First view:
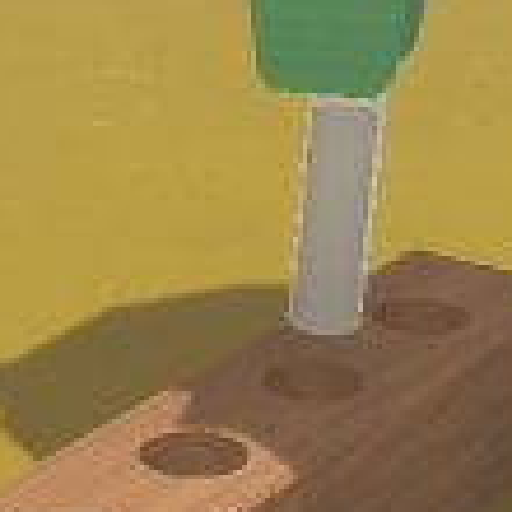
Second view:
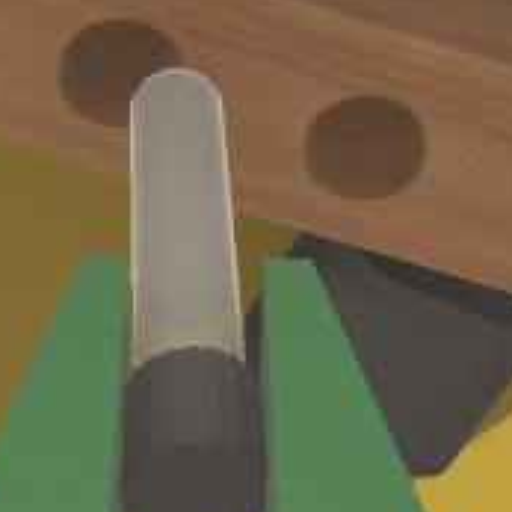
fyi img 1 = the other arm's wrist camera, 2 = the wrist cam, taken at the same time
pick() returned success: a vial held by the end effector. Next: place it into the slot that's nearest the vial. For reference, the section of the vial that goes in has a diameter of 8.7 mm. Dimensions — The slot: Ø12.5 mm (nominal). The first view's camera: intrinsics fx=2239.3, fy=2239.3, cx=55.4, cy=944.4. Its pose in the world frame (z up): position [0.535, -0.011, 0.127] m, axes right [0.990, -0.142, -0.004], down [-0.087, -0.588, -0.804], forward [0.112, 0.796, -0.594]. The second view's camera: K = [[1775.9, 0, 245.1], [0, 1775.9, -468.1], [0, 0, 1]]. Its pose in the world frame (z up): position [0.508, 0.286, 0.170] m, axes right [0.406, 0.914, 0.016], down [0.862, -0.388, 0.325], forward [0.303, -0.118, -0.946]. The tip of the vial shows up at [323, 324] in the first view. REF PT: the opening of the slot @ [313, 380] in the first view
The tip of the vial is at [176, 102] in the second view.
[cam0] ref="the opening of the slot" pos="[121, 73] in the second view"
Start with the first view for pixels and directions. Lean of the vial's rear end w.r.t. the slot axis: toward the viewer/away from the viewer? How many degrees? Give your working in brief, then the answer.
Leading end at [323, 324]
20 mm back along its center line: [341, 151]
If it were straight, that would be at [335, 153]
The difference has a component of 2.7 px away from the viewer
At about 2.72 px/mm, that's 2.7 / 2.72 = 1.0 mm
Its rear end leans asin(1.0 / 20) = 3° that way, so its leading end points toward the viewer
Answer: away, 3 degrees
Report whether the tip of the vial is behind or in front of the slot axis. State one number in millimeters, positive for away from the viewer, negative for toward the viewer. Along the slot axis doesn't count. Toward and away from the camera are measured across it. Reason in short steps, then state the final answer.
The first view: leading end at [323, 324], slot at [313, 380]
The second view: leading end at [176, 102], slot at [121, 73]
Let g be the gap along the axis, d the offset away from the first view's camera, and s the offset to the right in the first view
s ≈ 0.7 mm
In the first view it looks 6.5 mm out along the axis: 0.93 g + 0.38 d = 6.5
In the second view it looks 5.4 mm across the axis (right is positive): 0.97 d + 0.24 s = 5.4
Solving: g = 4.8 mm, d = 5.4 mm
Answer: 5.4
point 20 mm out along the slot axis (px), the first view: [325, 211]
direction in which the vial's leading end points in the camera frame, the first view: [-0.03, 0.83, 0.56]
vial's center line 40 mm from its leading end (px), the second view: [194, 456]
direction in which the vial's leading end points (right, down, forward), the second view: [-0.07, -0.35, 0.93]
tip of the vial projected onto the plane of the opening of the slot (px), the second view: [177, 71]
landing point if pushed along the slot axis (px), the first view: [320, 363]
